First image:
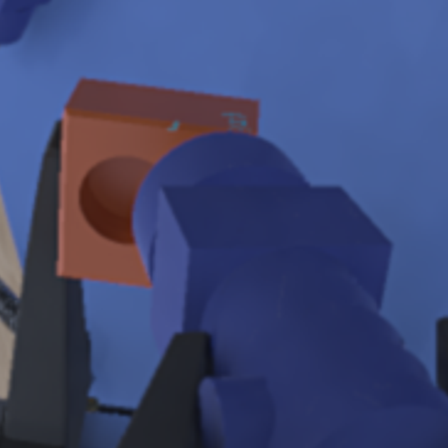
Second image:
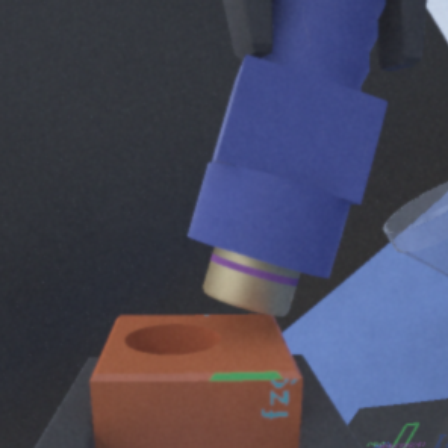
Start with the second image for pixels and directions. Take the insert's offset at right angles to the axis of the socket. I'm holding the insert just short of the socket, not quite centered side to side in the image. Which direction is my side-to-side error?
Rightward.
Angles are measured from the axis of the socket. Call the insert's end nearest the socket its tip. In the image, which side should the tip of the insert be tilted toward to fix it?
Right
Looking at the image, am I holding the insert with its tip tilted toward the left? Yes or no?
Yes
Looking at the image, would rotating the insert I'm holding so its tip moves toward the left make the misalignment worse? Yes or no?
Yes
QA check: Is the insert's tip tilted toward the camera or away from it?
The tip is tilted 6° toward the camera.
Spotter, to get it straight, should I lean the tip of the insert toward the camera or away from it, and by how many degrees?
Away from the camera, 6°
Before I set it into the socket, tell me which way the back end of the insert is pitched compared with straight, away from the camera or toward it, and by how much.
Away from the camera by 6°
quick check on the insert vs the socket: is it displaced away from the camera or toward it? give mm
away from the camera, 7.2 mm
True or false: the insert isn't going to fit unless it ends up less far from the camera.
True
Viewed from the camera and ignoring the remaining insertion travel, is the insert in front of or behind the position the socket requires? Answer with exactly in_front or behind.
behind
